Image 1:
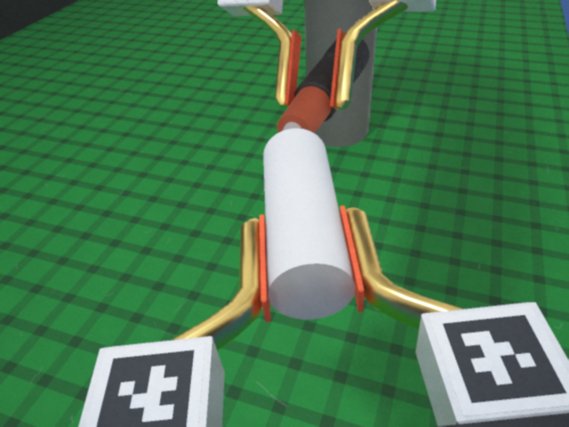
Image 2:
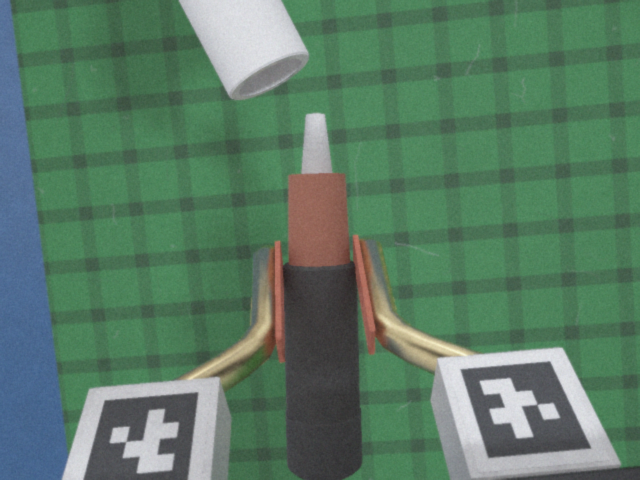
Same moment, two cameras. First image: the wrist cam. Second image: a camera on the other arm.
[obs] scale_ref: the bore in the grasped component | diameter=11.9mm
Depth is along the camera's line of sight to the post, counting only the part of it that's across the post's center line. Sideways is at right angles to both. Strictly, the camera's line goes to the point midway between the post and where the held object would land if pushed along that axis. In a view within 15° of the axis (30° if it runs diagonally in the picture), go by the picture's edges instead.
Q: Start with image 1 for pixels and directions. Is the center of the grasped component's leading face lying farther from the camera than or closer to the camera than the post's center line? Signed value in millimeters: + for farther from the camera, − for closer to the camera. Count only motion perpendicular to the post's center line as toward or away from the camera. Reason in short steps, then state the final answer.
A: Image 1: leading end at [294, 155], post at [278, 151]
Image 2: leading end at [270, 77], post at [315, 115]
Let g be the gap along the axis, d the offset away from image 1's camera, and s the offset to the right in image 1
s ≈ 3.8 mm
In image 1 it looks -1.7 mm out along the axis: 0.67 g + 0.74 d - 0.02 s = -1.7
In image 2 it looks 6.3 mm out along the axis: 0.99 g - 0.13 d - 0.09 s = 6.3
Solving: g = 5.7 mm, d = -7.4 mm
Answer: -7.4
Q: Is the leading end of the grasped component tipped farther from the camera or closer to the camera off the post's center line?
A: farther
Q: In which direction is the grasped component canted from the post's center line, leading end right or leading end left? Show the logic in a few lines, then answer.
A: Leading end at [294, 155]
30 mm back along its center line: [305, 242]
If it were straight, that would be at [238, 237]
The difference has a component of 56.2 px right
At about 5.05 px/mm, that's 56.2 / 5.05 = 11.1 mm
Its tail end leans asin(11.1 / 30) = 22° that way, so its leading end points left
Answer: left
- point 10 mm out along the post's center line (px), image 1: [262, 173]
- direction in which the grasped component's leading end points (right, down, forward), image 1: [-0.06, -0.65, 0.75]
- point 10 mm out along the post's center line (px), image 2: [313, 57]
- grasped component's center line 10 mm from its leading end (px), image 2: [242, 24]
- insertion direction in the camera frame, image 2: [0.03, 1.00, 0.07]
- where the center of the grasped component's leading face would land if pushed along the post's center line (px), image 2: [271, 112]
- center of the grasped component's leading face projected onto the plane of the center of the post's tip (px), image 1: [303, 142]
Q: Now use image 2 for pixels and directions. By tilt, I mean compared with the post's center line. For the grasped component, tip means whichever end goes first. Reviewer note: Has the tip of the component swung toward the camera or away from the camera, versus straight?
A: The tip has swung 2° toward the camera.
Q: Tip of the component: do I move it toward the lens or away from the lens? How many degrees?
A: Away from the lens, 2°
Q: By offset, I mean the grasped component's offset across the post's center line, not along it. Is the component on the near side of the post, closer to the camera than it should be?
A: Yes
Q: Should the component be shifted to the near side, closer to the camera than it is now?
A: No
